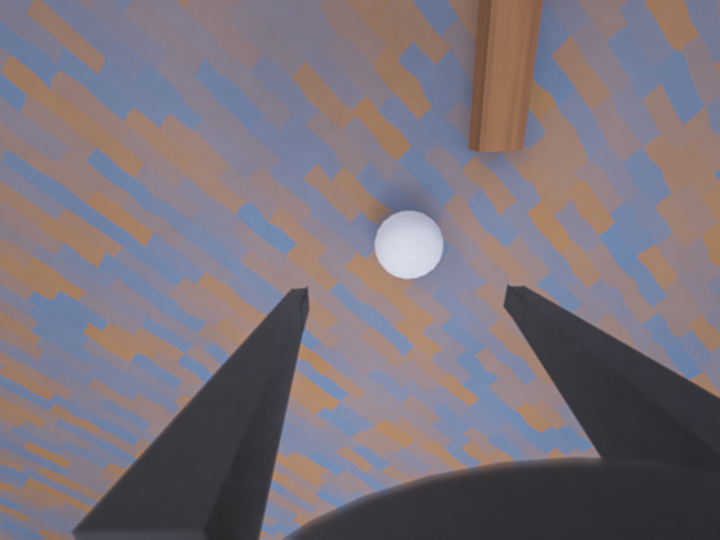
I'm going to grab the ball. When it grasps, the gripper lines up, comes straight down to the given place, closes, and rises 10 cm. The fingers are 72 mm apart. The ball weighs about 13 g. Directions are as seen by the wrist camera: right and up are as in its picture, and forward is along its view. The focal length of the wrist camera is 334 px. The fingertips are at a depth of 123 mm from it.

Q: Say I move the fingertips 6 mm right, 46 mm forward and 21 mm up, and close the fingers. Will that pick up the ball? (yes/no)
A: yes
